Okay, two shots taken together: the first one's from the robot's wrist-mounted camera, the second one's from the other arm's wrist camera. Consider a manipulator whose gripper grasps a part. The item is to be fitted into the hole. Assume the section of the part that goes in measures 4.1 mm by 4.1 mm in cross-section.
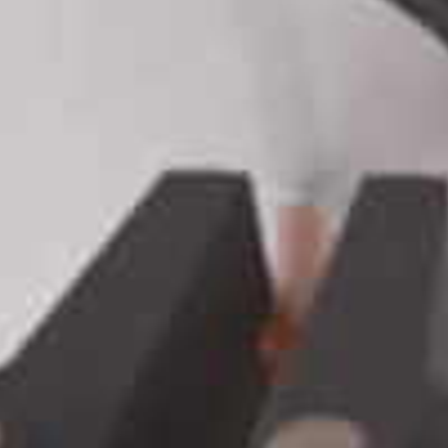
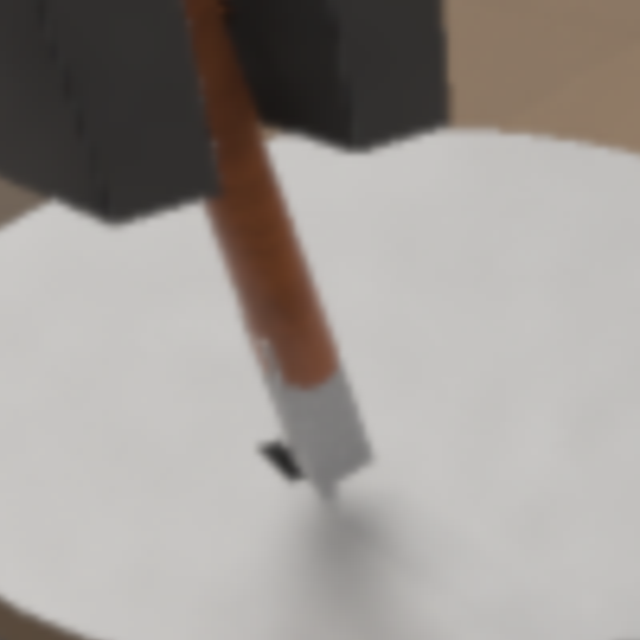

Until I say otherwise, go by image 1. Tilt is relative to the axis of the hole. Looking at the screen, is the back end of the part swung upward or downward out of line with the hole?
upward

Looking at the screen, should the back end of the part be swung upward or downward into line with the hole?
downward

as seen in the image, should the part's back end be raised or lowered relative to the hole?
it should be lowered.

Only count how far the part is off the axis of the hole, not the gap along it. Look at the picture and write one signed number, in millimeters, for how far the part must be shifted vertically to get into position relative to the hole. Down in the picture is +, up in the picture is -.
+4.6 mm

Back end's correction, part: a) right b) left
b

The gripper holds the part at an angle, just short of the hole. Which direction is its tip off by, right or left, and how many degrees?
Left, 15 degrees

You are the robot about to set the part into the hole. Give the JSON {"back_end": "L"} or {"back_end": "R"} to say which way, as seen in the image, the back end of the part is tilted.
{"back_end": "R"}
